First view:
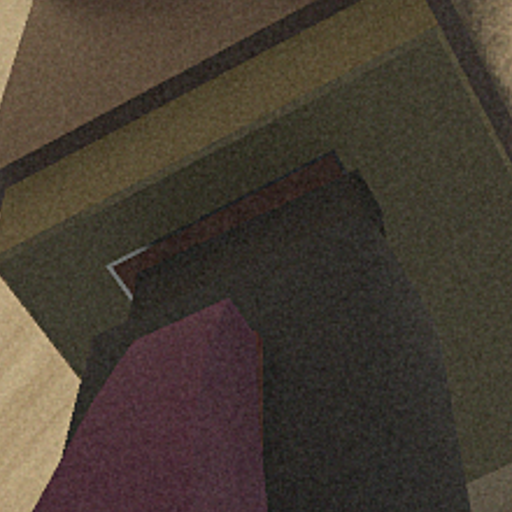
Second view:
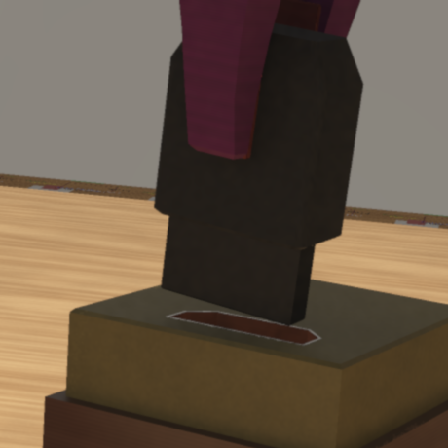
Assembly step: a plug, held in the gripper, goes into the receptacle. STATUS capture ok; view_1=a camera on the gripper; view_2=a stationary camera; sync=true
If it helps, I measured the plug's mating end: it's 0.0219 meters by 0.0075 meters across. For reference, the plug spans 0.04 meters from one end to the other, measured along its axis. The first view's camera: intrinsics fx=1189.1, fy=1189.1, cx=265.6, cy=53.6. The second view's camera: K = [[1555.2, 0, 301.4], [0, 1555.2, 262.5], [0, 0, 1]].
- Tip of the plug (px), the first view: [266, 252]
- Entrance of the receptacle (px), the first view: [241, 244]
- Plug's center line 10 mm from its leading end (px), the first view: [263, 321]
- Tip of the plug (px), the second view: [236, 302]
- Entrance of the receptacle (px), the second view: [248, 325]
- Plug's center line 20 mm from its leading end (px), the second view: [254, 169]
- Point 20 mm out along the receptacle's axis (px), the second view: [257, 190]
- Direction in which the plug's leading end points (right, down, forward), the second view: [-0.13, 0.96, 0.26]
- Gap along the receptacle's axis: 0.31 cm
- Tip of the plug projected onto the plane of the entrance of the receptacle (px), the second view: [235, 322]
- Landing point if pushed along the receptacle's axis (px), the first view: [263, 233]
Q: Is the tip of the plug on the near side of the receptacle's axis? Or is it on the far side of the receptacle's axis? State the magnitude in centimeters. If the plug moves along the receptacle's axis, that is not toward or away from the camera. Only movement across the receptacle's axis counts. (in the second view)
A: 0.12 cm to the far side
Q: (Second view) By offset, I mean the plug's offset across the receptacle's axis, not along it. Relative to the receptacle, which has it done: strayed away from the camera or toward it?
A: away
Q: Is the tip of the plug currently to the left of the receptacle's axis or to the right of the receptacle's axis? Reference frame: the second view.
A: Left
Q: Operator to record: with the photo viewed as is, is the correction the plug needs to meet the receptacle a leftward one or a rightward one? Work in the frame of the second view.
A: Rightward
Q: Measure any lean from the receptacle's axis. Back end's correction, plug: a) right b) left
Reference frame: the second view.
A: b
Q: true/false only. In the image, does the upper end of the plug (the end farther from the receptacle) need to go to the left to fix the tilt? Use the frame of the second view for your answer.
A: true
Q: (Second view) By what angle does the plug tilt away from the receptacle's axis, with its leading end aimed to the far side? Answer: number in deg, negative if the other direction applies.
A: 4.1
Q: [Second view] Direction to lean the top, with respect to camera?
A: Away from the camera.
